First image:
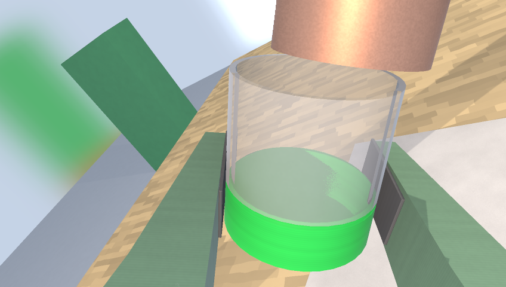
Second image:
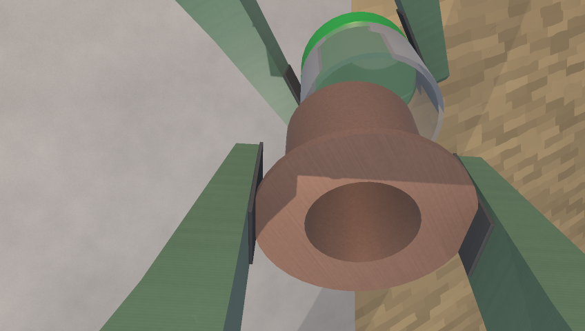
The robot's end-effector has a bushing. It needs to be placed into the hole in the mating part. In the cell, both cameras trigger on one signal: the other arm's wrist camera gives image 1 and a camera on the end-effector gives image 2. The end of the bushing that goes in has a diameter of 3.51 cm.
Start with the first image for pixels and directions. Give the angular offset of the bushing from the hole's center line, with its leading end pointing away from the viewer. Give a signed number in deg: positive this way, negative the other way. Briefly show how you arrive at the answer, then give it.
If it were straight, the bushing would be seen about 80° from end-on
It's seen about 84° from end-on
Its tail end leans 84 - 80 = 4° away from the viewer, so its leading end points toward the viewer
Final answer: -4

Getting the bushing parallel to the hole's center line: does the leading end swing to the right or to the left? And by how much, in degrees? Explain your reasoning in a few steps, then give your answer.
Leading end at x=347, y=55
10 mm back along its center line: x=356, y=8
If it were straight, that would be at x=355, y=8
The difference has a component of 1.2 px to the right
At about 4.76 px/mm, that's 1.2 / 4.76 = 0.3 mm
Its tail end leans asin(0.3 / 10) = 2° that way, so its leading end points to the left
Final answer: Right, 2 degrees

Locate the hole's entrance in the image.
x=315, y=72

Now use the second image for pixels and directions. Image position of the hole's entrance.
x=371, y=121

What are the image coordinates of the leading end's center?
x=349, y=138

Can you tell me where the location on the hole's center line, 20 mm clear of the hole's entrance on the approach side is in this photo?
x=382, y=161

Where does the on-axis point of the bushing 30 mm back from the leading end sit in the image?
x=360, y=217

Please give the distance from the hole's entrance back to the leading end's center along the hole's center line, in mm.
4.3 mm

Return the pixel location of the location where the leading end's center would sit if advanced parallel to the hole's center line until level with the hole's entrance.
x=348, y=130

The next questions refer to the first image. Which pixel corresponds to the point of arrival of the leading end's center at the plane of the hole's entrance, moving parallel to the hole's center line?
x=344, y=74
